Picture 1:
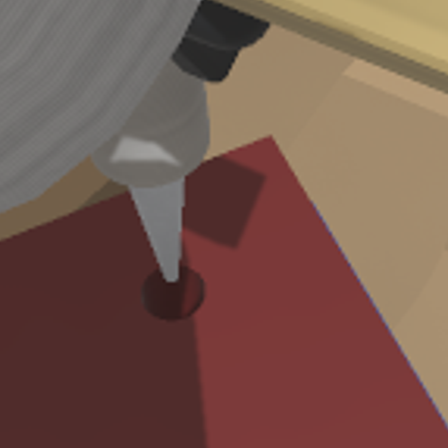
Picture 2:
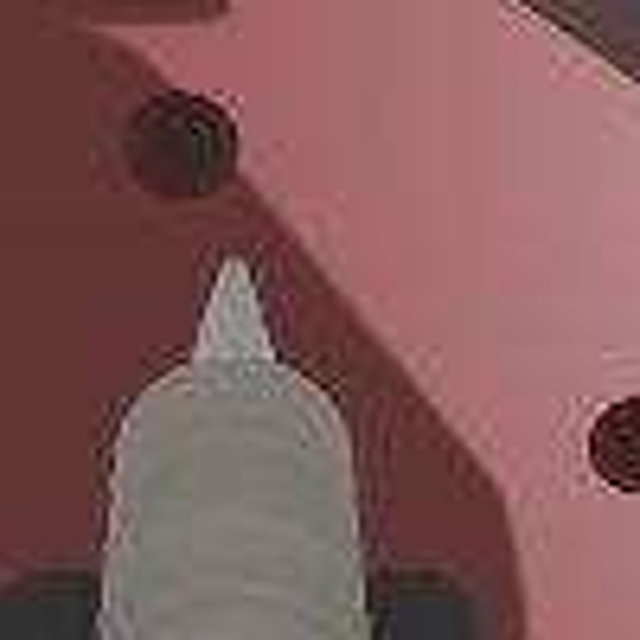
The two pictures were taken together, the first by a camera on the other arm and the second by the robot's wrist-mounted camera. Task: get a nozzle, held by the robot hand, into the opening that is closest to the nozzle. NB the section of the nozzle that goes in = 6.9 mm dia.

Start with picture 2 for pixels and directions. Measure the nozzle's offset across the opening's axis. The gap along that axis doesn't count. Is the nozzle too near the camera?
No
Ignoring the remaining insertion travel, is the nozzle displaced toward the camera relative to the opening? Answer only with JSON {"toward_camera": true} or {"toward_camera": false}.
{"toward_camera": false}
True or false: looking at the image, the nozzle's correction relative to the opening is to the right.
False
